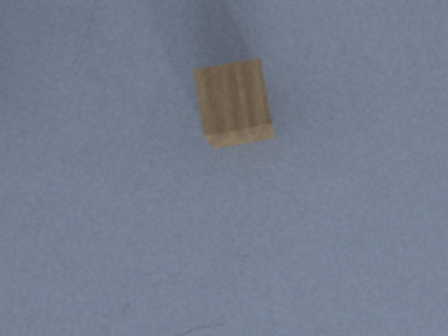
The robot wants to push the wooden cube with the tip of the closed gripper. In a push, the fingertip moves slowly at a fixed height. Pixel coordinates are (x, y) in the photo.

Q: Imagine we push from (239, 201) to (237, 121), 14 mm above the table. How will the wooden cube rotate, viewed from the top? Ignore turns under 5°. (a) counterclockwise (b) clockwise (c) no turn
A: c
